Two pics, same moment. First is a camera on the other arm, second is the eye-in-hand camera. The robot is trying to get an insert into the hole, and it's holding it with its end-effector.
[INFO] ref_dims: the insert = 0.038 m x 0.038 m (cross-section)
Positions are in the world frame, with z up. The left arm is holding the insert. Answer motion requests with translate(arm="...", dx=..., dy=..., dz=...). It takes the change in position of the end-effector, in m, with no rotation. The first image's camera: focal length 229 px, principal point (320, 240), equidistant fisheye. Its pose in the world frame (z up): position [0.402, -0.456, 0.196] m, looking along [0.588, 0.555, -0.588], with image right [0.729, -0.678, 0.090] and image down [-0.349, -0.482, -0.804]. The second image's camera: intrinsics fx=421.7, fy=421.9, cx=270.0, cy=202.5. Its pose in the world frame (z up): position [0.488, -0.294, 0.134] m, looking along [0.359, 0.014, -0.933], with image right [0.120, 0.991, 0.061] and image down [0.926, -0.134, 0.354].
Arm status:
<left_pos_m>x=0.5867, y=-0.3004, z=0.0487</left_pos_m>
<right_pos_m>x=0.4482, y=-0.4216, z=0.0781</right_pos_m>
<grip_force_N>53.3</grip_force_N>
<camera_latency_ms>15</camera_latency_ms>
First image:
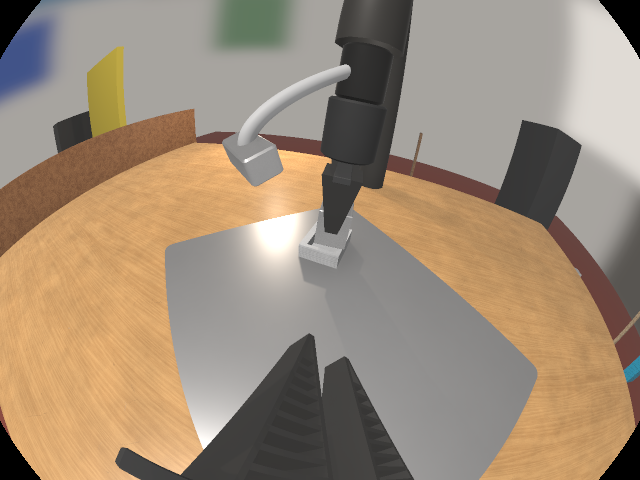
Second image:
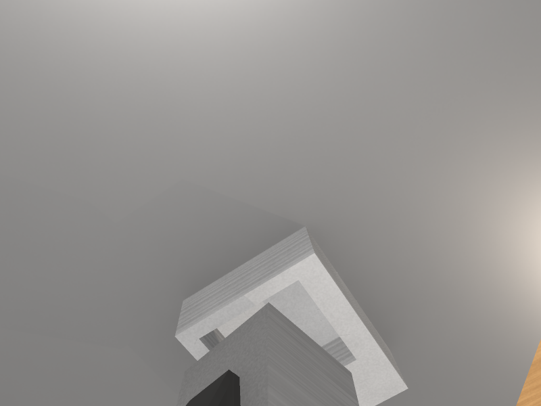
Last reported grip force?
53.3 N

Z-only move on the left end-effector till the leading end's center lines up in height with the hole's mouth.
translate(arm="left", dx=0.0000, dy=0.0000, dz=-0.0052)
